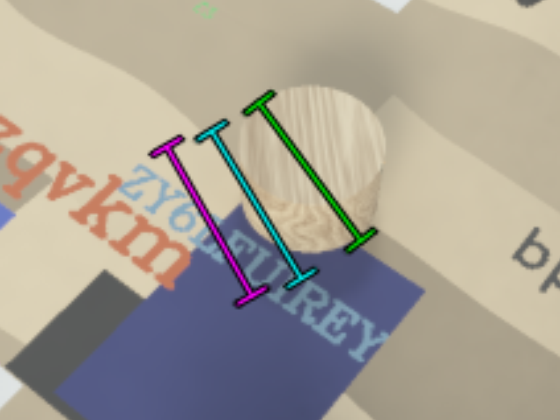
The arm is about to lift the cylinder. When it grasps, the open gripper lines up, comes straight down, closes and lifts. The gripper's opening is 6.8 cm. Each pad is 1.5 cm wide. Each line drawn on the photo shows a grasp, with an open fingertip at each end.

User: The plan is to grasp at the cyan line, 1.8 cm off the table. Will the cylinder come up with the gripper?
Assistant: No
